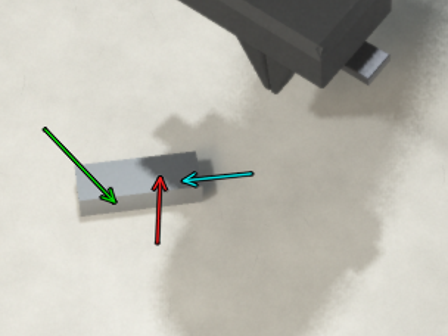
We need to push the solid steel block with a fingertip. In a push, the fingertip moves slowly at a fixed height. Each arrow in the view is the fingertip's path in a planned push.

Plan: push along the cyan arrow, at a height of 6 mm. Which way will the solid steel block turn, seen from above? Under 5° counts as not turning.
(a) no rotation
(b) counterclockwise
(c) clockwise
a
